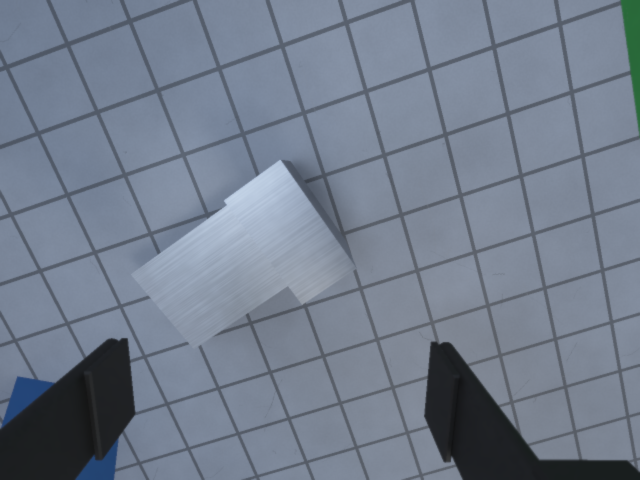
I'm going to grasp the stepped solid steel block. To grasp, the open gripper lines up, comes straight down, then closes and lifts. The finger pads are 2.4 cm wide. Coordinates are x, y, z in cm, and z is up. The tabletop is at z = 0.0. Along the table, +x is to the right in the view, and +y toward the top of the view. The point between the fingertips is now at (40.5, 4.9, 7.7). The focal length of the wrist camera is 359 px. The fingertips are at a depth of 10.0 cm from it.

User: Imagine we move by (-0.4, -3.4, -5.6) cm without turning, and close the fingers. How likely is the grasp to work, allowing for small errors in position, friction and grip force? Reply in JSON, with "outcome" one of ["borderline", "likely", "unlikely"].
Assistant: {"outcome": "unlikely"}
